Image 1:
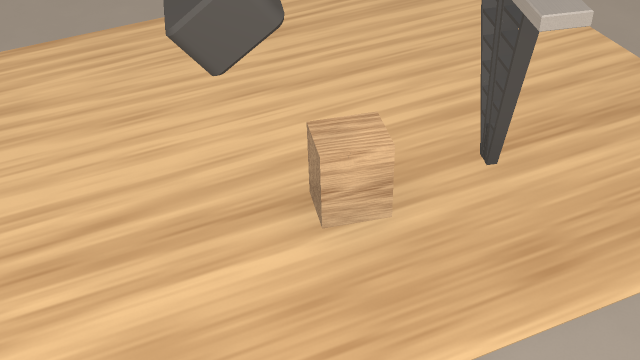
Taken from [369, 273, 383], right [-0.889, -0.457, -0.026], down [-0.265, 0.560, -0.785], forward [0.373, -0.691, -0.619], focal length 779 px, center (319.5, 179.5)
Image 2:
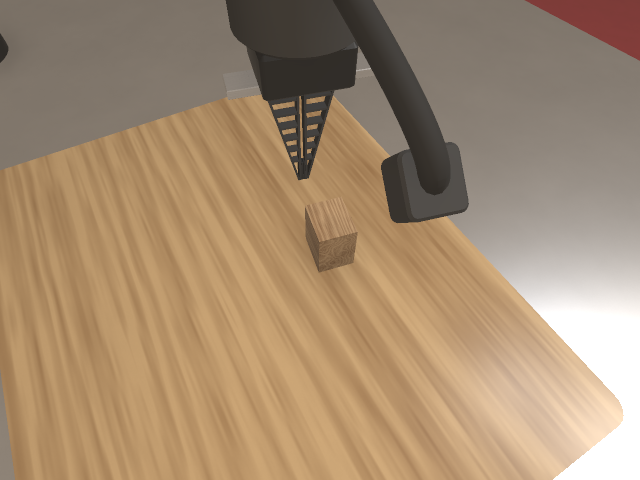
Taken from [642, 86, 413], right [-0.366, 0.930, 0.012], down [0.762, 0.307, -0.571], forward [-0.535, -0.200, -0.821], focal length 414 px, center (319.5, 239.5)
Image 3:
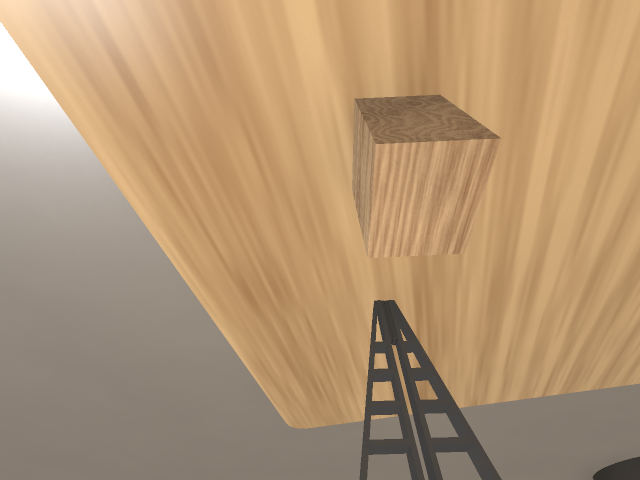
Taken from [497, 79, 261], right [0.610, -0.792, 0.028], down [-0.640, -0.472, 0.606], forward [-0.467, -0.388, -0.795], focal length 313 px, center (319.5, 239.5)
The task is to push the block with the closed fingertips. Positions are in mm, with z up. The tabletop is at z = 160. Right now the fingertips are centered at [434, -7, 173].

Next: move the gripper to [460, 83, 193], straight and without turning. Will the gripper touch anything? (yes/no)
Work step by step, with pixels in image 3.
Path of the gripper's tip: [383, 304] to [196, 155]
Height above the table: 13 mm to 33 mm
Nothing is in the way.
Answer: no

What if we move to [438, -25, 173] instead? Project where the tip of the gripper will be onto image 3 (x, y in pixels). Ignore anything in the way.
[418, 315]

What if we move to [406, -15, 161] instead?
[350, 322]

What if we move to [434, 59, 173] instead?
[247, 229]
